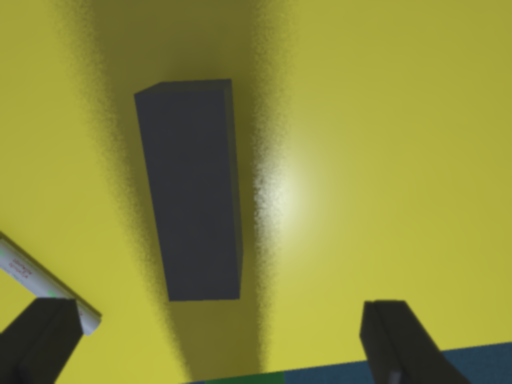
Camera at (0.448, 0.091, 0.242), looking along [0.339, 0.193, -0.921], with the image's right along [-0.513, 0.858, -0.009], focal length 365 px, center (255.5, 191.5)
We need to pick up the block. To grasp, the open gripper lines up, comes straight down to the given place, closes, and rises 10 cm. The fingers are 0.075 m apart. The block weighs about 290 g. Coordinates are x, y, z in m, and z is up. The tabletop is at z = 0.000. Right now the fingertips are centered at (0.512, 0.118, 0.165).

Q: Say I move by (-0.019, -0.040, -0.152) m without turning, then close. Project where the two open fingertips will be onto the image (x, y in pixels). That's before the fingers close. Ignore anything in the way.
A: (141, 93) and (264, 94)

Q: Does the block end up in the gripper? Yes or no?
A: Yes

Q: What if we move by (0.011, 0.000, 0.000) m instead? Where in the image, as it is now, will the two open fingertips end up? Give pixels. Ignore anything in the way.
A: (67, 341) and (337, 343)

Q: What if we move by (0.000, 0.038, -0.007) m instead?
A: (208, 350) and (454, 352)
